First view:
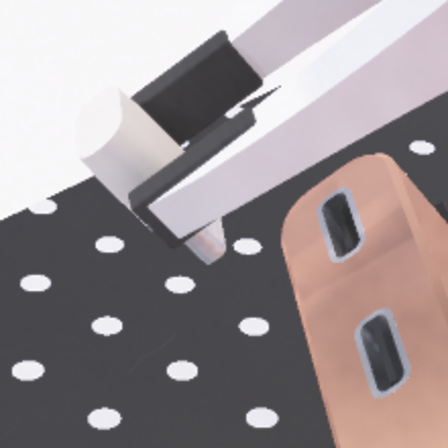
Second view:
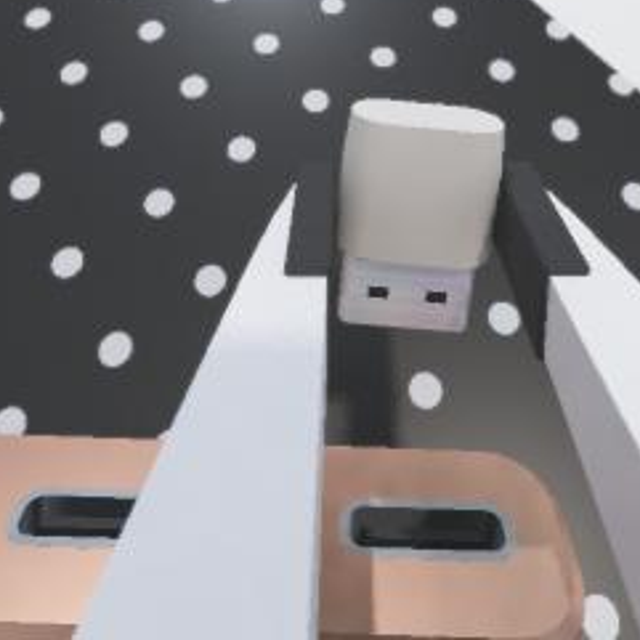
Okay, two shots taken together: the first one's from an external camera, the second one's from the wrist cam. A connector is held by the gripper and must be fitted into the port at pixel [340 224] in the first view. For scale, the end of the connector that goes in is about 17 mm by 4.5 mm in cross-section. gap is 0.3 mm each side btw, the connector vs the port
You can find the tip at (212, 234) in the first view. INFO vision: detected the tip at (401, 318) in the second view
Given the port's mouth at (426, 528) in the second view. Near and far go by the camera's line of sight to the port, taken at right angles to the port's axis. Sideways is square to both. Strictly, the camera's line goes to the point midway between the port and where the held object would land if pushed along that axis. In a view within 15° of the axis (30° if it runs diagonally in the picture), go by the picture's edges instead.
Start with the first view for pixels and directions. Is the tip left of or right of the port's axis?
Left
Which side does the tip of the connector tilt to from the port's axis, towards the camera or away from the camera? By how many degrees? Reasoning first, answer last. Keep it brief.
If it were straight, the connector would be seen about 61° from end-on
It's seen about 65° from end-on
Its tail end leans 65 - 61 = 4° away from the camera, so its tip points towards the camera
Answer: 4° towards
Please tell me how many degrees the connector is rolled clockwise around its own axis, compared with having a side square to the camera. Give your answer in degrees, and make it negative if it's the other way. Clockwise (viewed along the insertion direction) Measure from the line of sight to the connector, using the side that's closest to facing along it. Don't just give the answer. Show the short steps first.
Across its tip, its midline runs from (202, 242) to (223, 226)
Square to the camera, that would run from (203, 244) to (222, 225)
So it's rolled about 17° clockwise
Answer: 17
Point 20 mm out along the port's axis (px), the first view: (271, 148)
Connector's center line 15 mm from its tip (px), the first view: (153, 176)
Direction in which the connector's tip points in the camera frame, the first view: [0.58, 0.58, 0.57]
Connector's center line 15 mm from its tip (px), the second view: (415, 212)
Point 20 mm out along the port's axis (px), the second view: (437, 374)
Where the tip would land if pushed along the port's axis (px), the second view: (395, 414)
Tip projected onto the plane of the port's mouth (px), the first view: (265, 287)
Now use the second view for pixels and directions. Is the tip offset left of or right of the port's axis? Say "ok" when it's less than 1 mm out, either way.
Left
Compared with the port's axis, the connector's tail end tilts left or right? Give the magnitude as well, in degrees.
3° right
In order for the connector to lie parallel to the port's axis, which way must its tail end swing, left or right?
Left
